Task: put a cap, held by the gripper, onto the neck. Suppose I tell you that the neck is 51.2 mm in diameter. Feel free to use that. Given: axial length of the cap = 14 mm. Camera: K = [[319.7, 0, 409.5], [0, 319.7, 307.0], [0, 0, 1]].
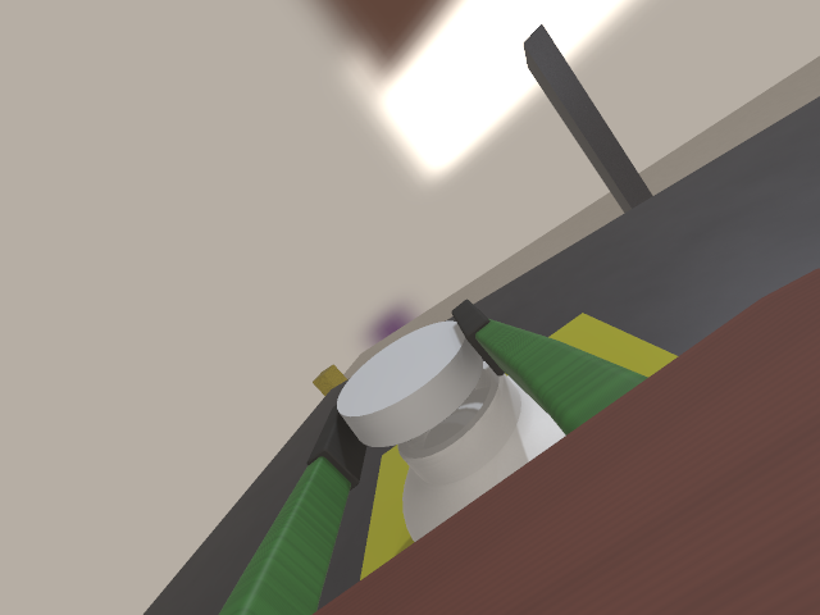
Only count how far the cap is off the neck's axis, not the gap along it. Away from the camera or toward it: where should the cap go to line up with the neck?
Toward it
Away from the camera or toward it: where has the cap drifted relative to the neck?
Away from it
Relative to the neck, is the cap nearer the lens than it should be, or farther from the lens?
Farther
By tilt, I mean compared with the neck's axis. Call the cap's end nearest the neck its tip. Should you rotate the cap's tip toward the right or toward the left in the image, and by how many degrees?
Toward the right, 7°
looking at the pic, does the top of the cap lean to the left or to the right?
right
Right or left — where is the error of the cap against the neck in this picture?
Left
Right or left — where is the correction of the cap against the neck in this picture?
Right
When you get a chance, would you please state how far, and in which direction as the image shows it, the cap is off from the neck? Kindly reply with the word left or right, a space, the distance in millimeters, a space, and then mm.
left 5 mm
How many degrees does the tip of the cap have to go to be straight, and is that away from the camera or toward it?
5°, toward the camera
